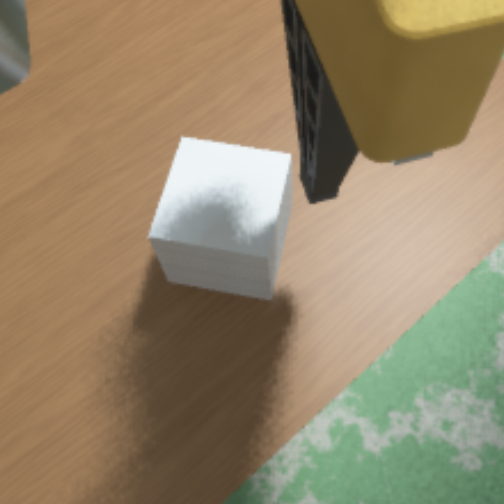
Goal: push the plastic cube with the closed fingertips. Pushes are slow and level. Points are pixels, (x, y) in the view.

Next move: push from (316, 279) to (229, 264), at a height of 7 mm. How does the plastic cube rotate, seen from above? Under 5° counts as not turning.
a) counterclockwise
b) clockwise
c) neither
b
